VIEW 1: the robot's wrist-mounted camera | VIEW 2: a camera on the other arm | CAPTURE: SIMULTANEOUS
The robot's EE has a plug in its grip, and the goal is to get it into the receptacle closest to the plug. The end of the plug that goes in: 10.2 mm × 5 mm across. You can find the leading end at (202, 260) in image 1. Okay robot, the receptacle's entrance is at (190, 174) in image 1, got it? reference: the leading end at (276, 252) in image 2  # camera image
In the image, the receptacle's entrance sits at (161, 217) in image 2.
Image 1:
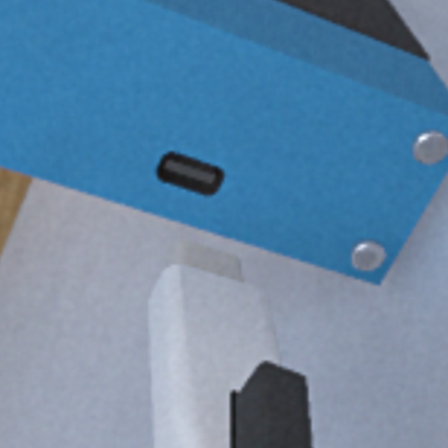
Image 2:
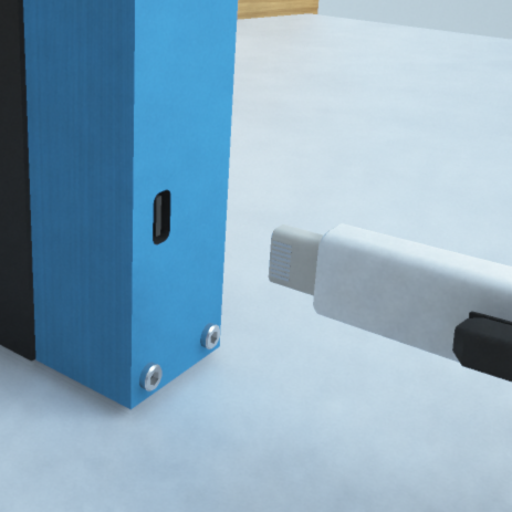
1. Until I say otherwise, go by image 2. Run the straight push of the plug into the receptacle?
Yes. It's lined up and straight, so push it straight in.
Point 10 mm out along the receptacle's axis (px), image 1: (194, 205)
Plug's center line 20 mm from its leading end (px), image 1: (214, 351)
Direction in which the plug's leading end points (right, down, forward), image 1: [-0.10, -0.53, 0.84]
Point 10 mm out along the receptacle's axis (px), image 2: (204, 230)
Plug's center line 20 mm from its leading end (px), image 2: (391, 287)
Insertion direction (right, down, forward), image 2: [-0.73, -0.21, 0.66]
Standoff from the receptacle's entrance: 25 mm
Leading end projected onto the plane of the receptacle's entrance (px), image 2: (161, 218)
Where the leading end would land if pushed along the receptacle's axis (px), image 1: (191, 174)
